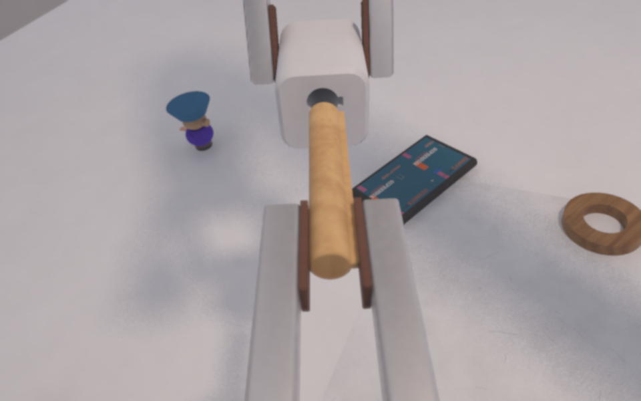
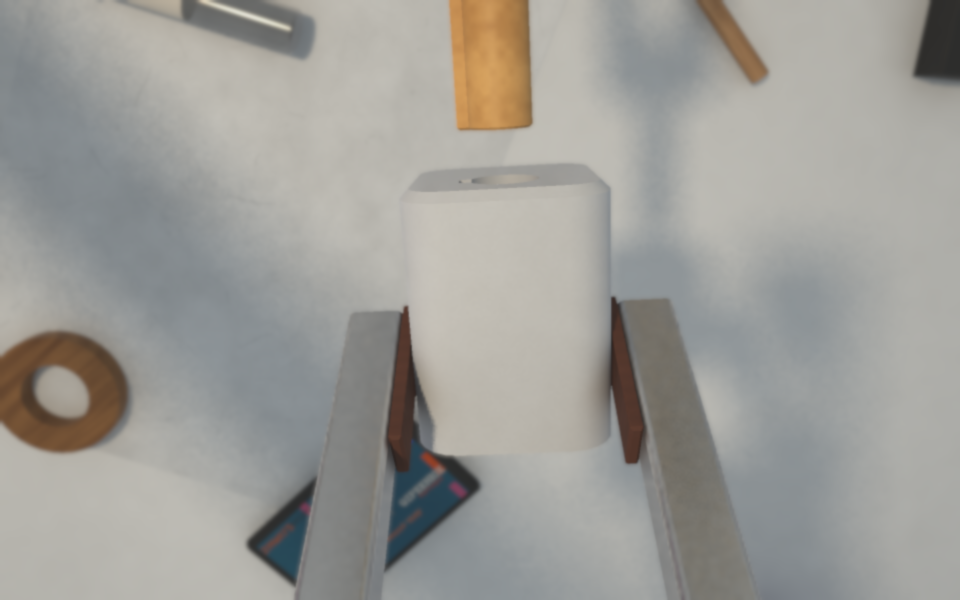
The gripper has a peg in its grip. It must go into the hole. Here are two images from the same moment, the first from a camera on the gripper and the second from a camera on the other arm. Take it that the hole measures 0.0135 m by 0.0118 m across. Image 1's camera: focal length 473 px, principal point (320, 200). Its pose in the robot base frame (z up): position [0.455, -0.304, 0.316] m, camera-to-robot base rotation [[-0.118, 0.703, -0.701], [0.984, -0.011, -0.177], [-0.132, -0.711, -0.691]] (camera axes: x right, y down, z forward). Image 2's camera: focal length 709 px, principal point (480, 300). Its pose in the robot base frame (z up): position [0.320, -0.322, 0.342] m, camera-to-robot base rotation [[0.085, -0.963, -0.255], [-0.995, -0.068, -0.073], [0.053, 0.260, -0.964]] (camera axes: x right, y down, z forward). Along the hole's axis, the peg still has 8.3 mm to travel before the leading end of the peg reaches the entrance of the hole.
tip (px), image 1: (323, 114)
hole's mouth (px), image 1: (322, 102)
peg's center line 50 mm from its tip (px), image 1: (328, 214)
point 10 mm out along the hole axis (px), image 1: (323, 117)
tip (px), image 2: (500, 128)
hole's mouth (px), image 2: (504, 179)
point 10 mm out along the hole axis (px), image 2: (501, 117)
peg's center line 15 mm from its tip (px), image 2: (495, 30)
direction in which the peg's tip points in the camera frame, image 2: [0.06, 0.96, 0.29]
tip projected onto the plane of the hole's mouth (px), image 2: (502, 179)
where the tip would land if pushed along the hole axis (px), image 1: (323, 102)
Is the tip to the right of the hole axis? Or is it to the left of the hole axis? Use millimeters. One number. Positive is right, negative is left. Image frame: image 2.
-0.3
